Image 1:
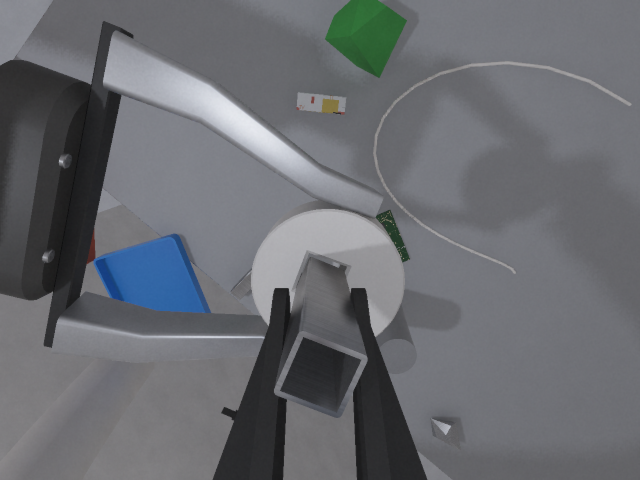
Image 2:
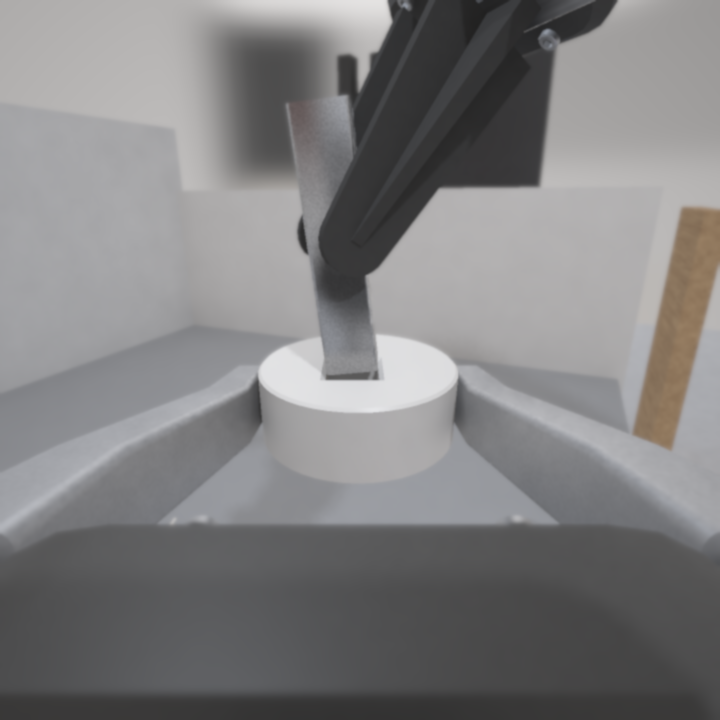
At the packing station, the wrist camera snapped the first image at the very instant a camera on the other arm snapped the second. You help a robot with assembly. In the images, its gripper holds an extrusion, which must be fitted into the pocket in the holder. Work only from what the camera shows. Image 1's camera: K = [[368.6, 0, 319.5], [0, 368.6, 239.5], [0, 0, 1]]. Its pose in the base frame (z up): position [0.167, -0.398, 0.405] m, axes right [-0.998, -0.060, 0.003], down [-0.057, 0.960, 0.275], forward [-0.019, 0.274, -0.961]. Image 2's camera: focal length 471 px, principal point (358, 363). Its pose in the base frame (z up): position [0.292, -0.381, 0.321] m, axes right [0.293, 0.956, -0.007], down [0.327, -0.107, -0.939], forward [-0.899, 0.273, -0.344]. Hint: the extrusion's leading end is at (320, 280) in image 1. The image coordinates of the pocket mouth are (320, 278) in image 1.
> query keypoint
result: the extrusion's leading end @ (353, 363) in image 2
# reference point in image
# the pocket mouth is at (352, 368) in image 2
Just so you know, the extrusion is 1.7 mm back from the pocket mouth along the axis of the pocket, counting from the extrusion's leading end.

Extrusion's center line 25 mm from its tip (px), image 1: (320, 302)
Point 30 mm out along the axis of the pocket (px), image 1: (318, 314)
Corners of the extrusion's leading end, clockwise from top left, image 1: (309, 256), (345, 270), (330, 305), (295, 290)
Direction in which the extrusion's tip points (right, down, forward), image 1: [0.00, -0.17, 0.99]
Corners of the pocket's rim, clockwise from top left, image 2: (328, 358), (377, 358), (379, 378), (324, 378)
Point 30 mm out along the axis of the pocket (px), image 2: (352, 269)
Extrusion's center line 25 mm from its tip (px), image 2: (342, 281)
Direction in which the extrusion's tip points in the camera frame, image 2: [0.11, 0.92, 0.38]
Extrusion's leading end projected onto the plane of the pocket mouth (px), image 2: (353, 368)
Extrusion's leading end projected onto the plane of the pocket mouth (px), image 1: (320, 279)

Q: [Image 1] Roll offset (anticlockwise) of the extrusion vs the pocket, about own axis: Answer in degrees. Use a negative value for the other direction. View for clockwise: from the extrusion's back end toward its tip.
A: -2.2

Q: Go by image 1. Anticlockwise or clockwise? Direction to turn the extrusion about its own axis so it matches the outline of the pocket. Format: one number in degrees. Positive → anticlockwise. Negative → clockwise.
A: 2.2

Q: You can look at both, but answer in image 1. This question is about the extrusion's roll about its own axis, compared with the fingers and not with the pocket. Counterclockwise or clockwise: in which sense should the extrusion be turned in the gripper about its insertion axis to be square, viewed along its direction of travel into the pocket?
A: Counterclockwise

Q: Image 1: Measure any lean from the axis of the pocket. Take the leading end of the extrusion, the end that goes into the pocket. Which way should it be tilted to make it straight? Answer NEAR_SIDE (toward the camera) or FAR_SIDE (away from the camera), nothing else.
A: NEAR_SIDE

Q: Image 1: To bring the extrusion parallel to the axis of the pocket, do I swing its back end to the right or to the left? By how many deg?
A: 1.2 degrees left

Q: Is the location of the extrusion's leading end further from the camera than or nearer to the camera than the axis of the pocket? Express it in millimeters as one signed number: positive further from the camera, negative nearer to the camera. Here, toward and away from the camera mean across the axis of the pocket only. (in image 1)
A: 0
